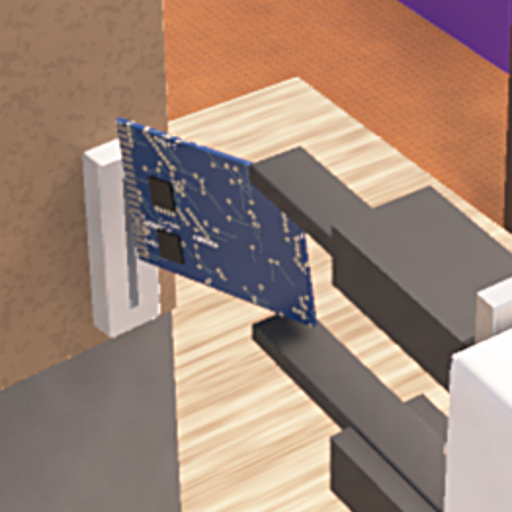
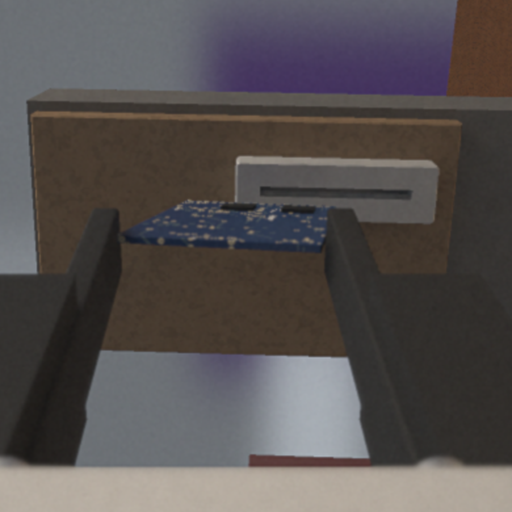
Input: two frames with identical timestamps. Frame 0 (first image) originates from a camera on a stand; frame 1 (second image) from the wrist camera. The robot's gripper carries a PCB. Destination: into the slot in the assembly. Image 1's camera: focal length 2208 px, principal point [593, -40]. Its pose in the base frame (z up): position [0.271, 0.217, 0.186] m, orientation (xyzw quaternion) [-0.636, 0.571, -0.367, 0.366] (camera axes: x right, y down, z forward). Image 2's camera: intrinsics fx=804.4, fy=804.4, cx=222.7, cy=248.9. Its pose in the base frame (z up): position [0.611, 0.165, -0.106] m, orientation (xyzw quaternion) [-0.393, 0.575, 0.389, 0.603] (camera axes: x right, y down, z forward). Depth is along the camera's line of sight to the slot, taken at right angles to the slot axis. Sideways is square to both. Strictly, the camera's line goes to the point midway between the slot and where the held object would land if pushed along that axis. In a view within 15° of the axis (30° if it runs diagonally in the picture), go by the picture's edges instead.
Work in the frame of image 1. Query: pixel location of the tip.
[128, 189]
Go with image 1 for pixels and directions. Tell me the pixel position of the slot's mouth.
[130, 243]
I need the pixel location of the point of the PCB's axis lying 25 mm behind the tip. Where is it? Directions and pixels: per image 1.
[201, 215]
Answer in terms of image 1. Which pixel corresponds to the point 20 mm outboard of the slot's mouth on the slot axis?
[178, 280]
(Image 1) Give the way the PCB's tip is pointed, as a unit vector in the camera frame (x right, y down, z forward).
[-0.79, -0.18, 0.58]
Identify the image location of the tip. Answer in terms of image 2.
[260, 206]
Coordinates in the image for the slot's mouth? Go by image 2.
[335, 193]
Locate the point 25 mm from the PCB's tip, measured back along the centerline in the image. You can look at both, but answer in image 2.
[244, 219]
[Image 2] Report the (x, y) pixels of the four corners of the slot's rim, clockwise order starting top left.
[259, 186], [412, 190], [411, 200], [259, 196]
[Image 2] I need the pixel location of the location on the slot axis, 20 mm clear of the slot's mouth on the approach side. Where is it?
[344, 214]
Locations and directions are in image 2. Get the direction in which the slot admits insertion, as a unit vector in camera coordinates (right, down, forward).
[0.04, -0.32, 0.95]
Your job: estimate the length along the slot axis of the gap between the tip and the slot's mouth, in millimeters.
4.7
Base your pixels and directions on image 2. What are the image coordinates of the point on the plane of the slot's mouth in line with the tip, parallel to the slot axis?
[260, 201]
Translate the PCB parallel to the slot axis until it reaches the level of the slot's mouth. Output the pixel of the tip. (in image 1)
[117, 180]
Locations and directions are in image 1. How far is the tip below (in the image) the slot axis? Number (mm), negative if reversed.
-9.8
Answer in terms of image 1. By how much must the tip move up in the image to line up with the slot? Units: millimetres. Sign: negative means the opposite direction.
-9.8
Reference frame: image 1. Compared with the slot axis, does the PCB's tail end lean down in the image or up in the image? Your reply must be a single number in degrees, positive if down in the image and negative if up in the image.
-12
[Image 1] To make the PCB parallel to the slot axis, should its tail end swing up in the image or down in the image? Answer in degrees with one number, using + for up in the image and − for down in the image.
-12
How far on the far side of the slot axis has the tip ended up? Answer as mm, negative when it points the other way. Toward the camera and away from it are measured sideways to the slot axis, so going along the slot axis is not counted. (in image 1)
-16.7
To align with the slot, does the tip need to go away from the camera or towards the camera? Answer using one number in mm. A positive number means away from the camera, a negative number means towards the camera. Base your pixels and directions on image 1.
16.7
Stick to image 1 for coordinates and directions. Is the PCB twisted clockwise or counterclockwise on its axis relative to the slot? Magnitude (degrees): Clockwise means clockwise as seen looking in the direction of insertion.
1° counterclockwise
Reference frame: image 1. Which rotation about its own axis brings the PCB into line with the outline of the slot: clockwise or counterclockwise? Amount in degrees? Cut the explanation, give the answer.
1° clockwise
